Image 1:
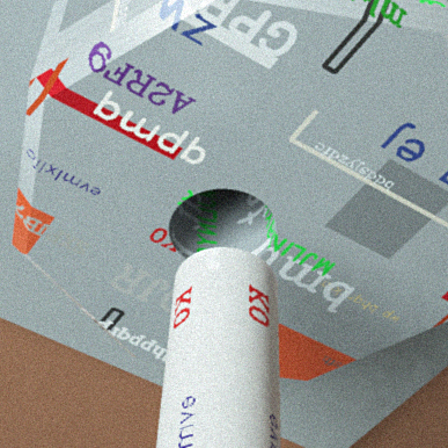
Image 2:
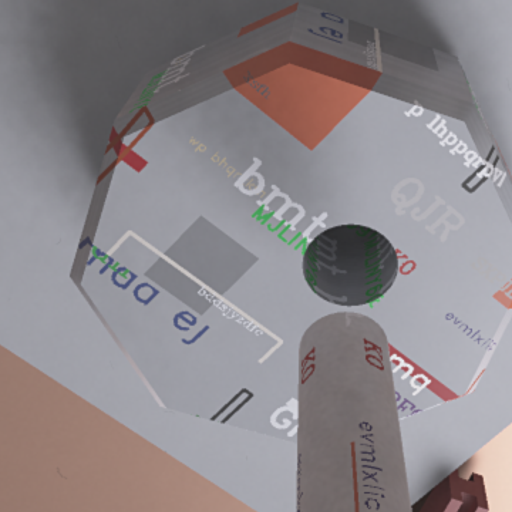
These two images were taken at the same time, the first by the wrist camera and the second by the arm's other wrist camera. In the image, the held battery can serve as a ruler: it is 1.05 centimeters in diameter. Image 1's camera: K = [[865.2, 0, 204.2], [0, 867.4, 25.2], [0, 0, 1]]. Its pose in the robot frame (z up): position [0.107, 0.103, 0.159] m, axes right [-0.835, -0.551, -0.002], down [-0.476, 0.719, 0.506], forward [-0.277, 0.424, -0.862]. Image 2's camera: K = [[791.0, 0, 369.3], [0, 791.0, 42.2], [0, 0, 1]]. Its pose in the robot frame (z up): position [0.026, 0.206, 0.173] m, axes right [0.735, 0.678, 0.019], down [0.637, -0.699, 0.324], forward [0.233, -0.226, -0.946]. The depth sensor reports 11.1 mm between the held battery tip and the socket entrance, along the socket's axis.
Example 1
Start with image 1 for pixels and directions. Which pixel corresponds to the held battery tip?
(226, 281)

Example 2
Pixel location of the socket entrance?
(222, 229)

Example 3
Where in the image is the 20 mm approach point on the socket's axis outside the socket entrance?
(225, 378)

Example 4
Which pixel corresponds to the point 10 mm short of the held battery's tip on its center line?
(222, 364)

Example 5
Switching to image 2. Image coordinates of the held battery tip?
(343, 347)

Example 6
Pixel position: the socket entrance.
(350, 266)

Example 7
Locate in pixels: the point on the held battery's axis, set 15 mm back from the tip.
(350, 449)

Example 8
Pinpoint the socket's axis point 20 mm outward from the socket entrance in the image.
(349, 377)

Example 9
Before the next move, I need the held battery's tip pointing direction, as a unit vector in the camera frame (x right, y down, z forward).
[-0.07, -0.32, 0.94]

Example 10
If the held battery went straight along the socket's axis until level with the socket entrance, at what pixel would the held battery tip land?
(344, 288)

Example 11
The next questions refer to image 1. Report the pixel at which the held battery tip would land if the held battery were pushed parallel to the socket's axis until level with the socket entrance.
(224, 206)

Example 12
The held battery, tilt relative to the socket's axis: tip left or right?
right

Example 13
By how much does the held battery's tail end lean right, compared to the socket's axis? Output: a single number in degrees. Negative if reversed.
-3

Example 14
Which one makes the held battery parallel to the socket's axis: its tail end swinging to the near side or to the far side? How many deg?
1 degree to the near side

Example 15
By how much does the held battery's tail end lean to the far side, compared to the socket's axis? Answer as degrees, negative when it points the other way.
1

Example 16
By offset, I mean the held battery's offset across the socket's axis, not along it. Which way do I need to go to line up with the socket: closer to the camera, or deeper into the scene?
Deeper into the scene.

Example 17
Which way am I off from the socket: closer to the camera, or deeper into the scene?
Closer to the camera.

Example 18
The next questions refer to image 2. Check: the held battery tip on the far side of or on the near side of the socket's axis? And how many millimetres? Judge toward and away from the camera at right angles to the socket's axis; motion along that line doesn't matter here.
3 mm to the far side

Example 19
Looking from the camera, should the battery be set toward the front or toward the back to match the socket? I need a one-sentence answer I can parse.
It should be set toward the front.
